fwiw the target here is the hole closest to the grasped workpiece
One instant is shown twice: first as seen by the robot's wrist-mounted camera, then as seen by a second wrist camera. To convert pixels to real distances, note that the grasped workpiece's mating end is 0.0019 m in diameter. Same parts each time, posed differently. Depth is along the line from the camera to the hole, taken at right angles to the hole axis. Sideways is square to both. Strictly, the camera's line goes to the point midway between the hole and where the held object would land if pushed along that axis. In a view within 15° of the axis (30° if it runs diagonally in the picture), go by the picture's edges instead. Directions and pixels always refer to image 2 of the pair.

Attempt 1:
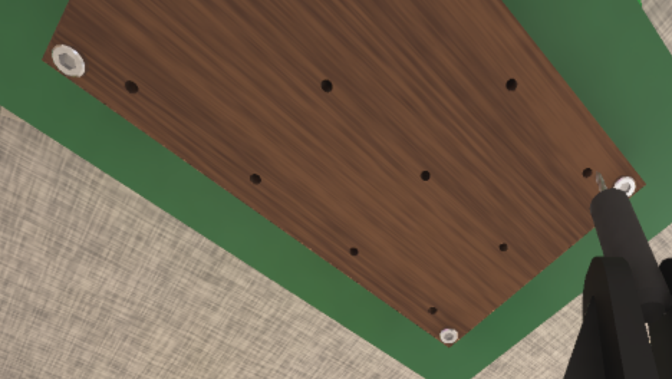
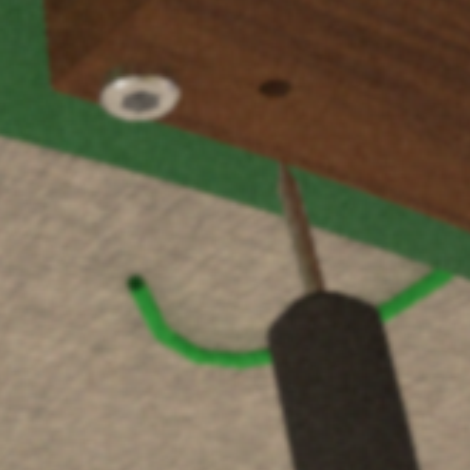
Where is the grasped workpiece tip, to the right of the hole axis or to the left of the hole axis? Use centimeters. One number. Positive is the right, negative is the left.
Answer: -0.05
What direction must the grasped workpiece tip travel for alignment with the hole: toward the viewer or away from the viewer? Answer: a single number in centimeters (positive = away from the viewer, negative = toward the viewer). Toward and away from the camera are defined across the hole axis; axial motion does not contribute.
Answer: -0.26
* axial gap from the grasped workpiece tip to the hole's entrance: 0.62 cm

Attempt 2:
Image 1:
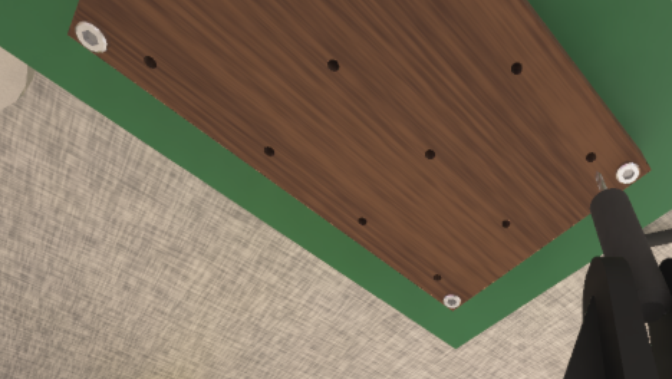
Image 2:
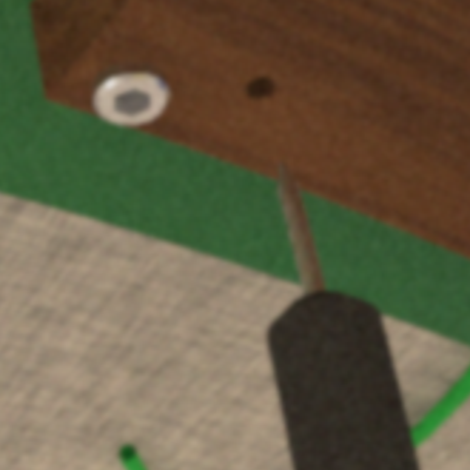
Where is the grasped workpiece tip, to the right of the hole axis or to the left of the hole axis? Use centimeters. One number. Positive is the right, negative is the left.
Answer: 0.00
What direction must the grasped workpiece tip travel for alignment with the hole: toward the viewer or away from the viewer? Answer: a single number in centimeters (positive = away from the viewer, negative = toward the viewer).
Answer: -0.01
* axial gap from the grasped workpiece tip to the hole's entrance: 0.90 cm

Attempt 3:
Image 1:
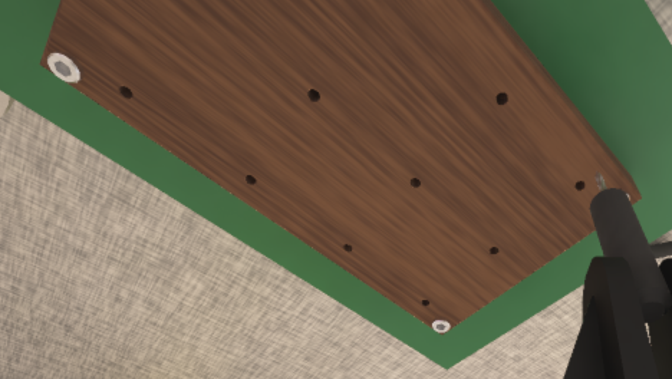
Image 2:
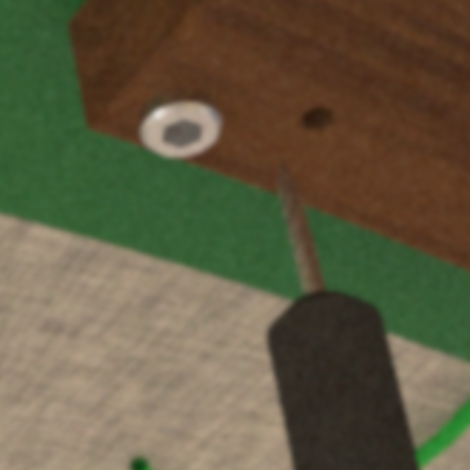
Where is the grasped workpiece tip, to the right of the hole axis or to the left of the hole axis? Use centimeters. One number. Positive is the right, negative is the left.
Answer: -0.42
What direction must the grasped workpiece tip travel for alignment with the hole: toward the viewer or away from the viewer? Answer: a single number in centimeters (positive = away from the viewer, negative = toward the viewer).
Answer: -0.44
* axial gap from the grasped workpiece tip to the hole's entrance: 0.01 cm

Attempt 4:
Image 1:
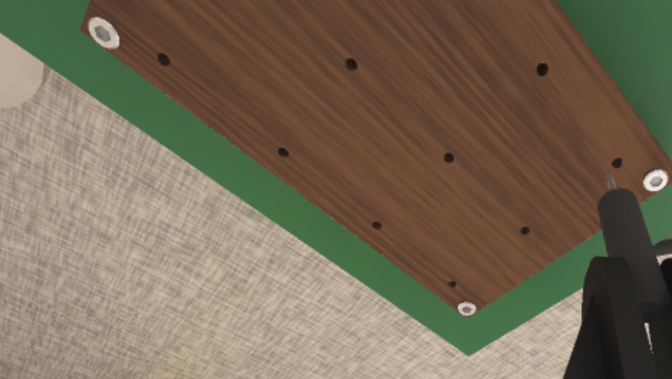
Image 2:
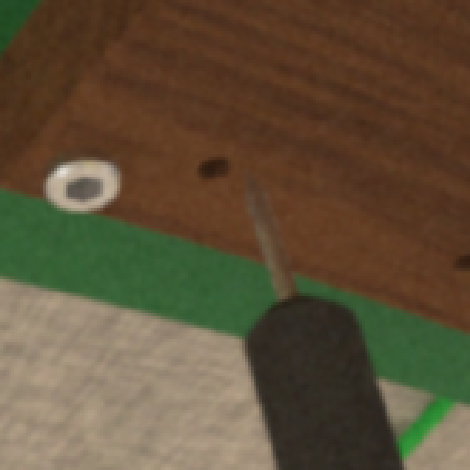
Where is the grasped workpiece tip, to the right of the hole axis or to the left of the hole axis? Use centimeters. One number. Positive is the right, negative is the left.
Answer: 0.28
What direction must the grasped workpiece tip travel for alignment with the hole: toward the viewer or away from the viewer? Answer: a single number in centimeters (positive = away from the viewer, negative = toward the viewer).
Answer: 0.14
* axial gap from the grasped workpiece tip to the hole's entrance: 0.21 cm

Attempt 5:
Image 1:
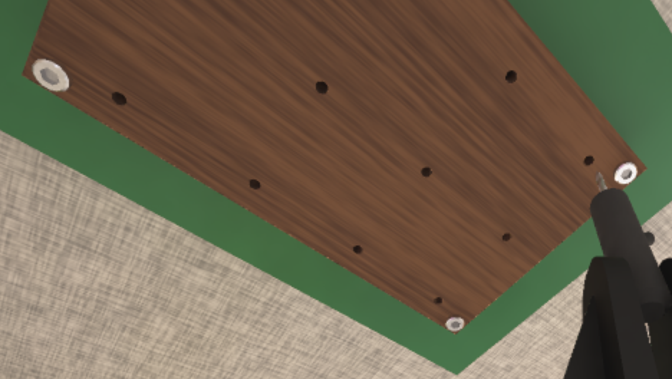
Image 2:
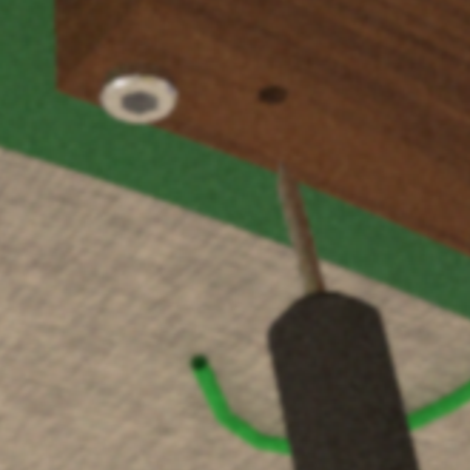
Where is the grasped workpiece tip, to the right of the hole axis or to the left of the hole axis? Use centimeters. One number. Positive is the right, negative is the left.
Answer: 0.01
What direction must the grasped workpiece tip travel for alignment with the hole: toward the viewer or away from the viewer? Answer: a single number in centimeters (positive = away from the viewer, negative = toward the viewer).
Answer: 0.00
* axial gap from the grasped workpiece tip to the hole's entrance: 0.76 cm

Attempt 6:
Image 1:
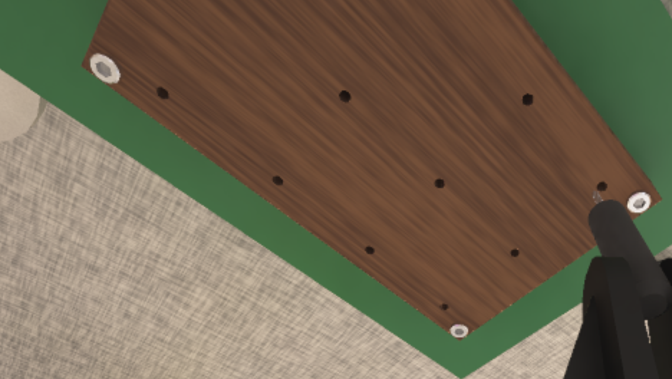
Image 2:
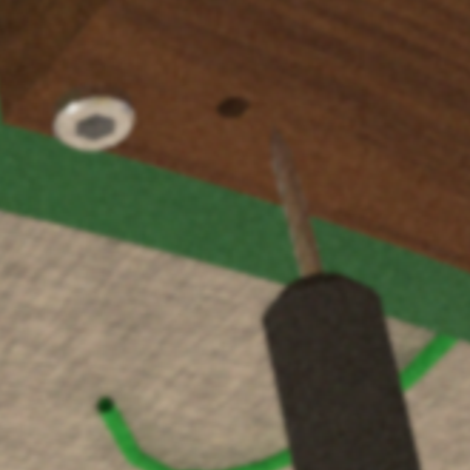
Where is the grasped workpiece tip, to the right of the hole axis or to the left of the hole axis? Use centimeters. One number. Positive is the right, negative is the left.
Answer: 0.30
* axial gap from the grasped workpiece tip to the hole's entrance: 0.26 cm
